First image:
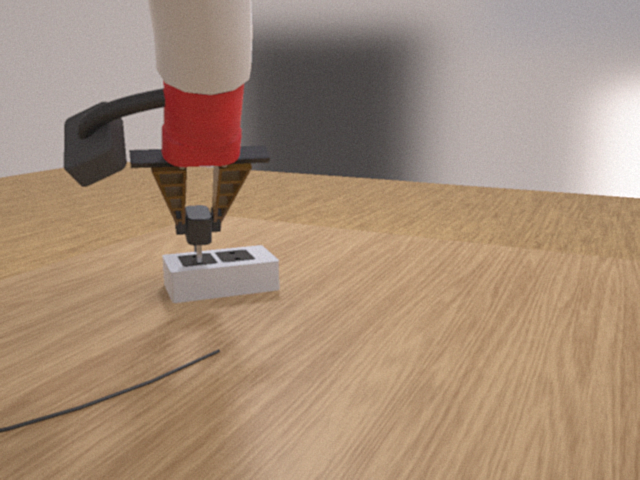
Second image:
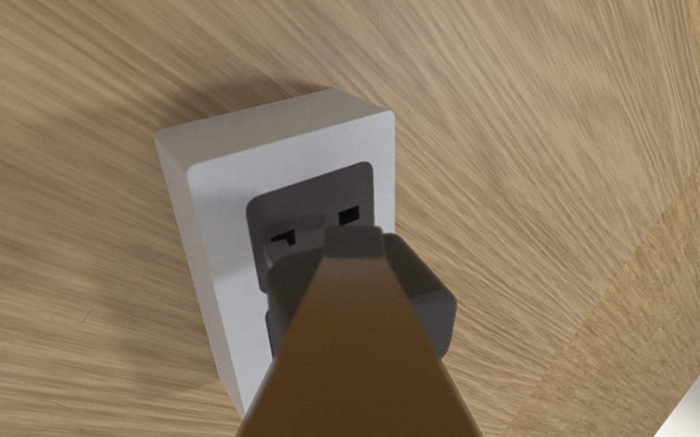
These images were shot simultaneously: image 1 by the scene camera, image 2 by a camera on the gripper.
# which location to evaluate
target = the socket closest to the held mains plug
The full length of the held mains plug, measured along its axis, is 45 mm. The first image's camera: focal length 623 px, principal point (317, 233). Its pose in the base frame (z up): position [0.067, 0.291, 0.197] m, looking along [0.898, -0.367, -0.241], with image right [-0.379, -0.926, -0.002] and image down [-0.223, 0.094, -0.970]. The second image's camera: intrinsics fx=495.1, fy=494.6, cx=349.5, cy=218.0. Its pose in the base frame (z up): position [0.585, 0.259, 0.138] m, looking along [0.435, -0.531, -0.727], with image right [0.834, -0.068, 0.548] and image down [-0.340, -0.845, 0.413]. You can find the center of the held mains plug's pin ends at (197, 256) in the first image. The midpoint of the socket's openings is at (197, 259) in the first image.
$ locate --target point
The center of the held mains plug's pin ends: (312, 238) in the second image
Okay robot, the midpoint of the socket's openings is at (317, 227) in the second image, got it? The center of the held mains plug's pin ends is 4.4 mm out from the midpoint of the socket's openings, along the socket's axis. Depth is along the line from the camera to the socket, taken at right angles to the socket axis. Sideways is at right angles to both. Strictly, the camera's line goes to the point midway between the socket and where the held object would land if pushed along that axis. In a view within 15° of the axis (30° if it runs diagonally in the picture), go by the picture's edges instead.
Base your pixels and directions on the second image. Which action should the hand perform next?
Swing the held mains plug's tail end 9 deg up in the image and 5 deg away from the camera, pivoting on its tip. Turn it 3 deg counterclockwise, as seen from its tail end. Shift the held mains plug 3.3 mm up in the image and 2.6 mm away from the camera. Then guide it straight in.
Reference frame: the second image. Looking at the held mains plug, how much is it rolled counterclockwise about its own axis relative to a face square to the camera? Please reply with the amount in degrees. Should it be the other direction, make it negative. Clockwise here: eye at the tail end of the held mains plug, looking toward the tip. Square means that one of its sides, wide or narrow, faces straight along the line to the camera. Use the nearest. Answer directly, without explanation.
-25
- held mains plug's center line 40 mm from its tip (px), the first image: (198, 217)
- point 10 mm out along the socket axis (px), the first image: (196, 249)
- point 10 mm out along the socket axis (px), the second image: (335, 243)
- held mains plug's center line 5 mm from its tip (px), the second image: (318, 248)
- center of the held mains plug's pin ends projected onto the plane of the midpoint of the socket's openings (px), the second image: (304, 231)
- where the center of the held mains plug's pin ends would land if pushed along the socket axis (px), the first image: (197, 260)
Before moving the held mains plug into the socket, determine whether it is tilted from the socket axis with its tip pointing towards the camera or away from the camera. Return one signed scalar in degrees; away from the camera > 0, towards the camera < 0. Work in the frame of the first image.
10
